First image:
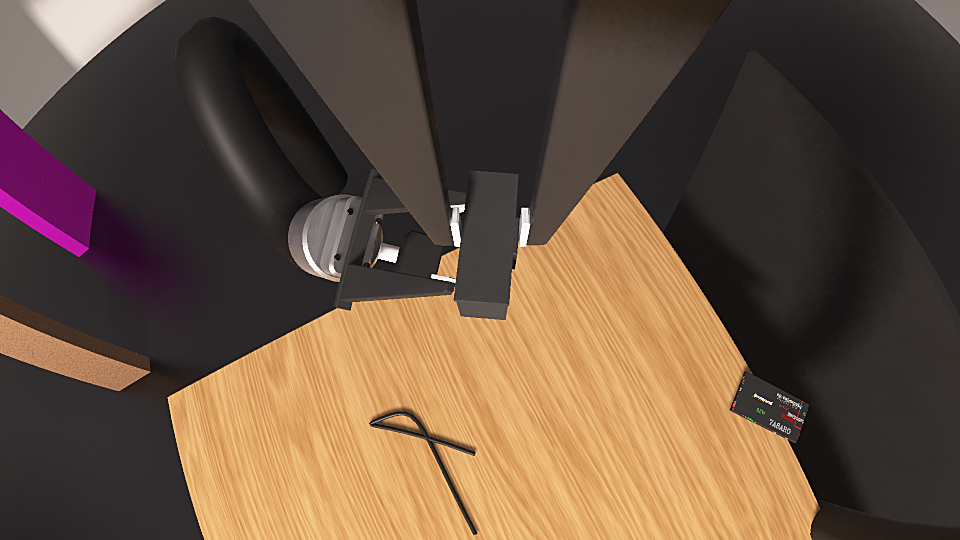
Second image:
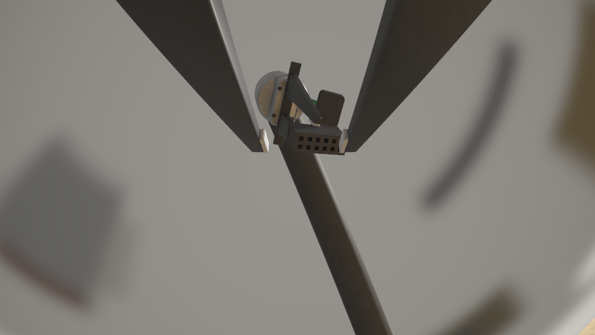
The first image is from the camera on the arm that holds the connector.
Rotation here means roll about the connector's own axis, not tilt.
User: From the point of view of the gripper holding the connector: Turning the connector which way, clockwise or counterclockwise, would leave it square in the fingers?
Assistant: Counterclockwise
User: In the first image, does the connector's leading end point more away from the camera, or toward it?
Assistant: Away
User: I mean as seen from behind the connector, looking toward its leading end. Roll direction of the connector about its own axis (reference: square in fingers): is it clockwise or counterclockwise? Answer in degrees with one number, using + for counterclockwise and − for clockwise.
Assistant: -5
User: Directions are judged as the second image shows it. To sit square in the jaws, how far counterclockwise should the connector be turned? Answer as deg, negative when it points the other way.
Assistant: -5
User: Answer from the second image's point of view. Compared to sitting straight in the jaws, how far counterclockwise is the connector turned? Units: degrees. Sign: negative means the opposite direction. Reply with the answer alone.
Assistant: 5
